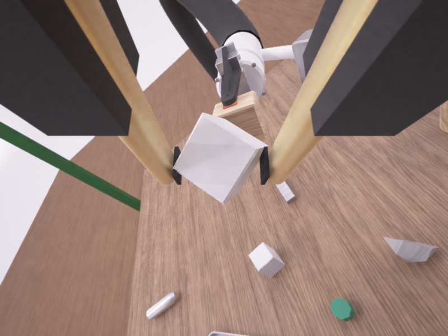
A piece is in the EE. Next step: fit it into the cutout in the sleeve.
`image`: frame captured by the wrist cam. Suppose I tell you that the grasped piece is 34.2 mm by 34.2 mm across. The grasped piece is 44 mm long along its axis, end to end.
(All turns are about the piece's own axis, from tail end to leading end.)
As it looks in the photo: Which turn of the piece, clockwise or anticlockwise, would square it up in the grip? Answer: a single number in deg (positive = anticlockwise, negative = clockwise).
31
